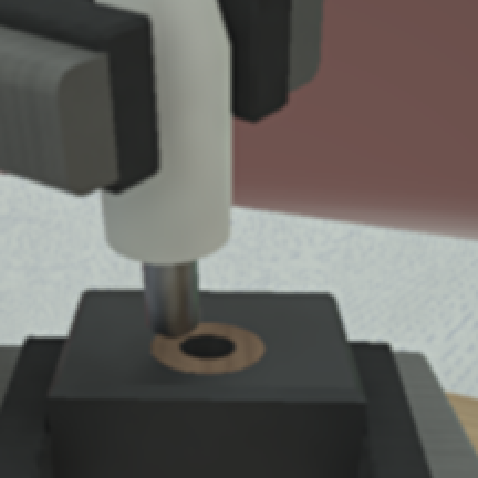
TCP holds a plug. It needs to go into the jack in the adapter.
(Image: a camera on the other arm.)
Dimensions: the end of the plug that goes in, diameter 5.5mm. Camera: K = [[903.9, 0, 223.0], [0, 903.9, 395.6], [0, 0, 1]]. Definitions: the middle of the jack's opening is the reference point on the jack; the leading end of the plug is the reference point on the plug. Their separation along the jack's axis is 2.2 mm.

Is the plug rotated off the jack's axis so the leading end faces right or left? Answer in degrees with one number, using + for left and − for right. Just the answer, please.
-2

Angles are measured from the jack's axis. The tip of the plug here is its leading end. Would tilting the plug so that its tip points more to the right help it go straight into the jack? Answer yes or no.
no

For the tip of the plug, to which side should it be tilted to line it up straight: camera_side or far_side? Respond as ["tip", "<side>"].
["tip", "camera_side"]

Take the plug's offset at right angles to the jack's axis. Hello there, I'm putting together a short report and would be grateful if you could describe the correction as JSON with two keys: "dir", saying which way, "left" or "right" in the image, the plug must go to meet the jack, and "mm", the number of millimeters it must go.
{"dir": "right", "mm": 3.5}
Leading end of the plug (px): [173, 327]
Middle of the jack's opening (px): [207, 347]
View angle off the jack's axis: 64 degrees
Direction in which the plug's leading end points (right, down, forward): [0.01, 0.78, 0.63]
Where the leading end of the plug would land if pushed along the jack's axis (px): [173, 346]
